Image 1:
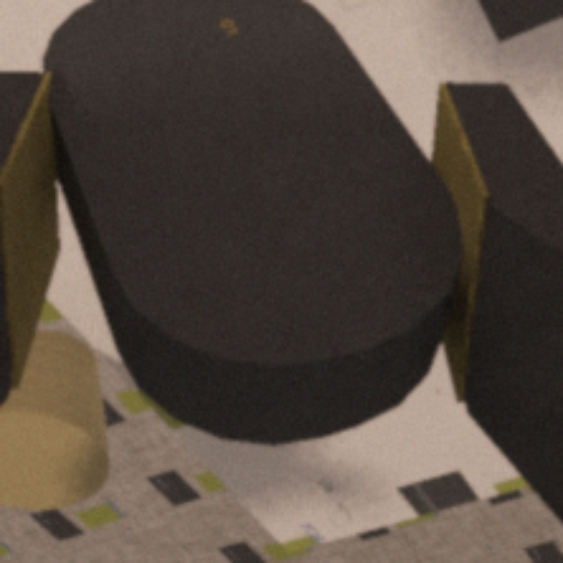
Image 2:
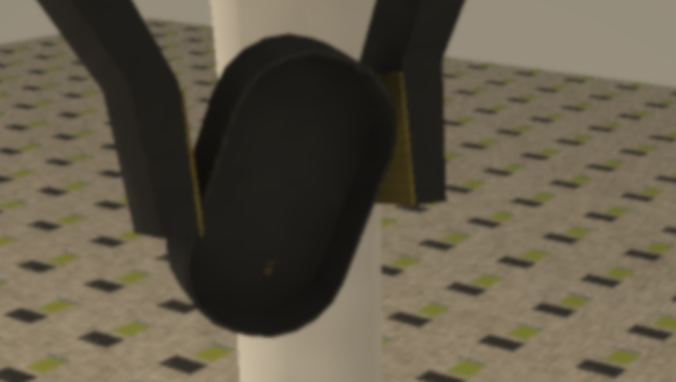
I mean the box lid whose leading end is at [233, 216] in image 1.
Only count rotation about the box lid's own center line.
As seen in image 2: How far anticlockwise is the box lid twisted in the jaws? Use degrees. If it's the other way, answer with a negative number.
-22

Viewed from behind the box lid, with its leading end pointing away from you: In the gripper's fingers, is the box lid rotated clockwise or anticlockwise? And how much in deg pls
22° anticlockwise

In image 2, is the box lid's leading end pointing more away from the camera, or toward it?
Toward
